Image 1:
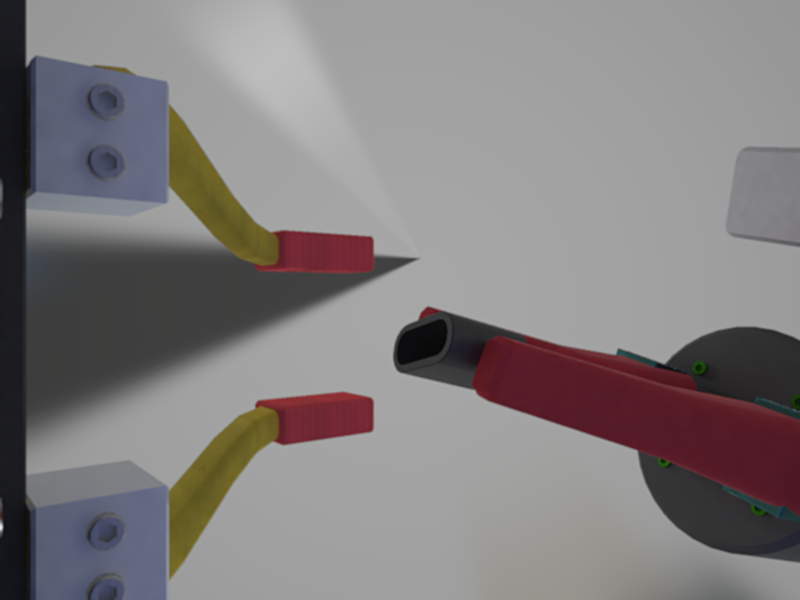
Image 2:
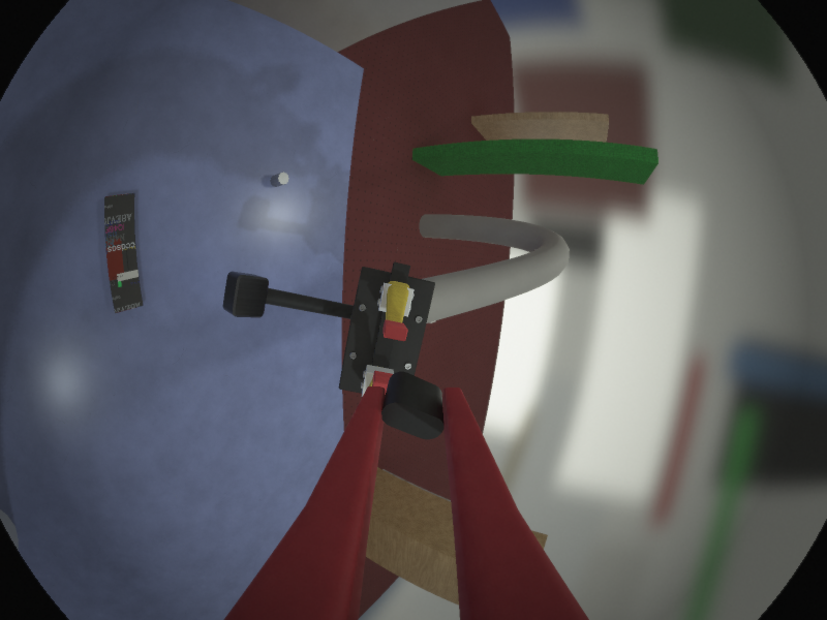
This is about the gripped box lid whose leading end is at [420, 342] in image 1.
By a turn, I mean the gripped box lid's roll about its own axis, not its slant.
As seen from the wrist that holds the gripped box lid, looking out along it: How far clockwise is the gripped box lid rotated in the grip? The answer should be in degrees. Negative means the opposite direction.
26.1
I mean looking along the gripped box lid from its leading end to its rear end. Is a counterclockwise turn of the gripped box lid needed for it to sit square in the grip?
no
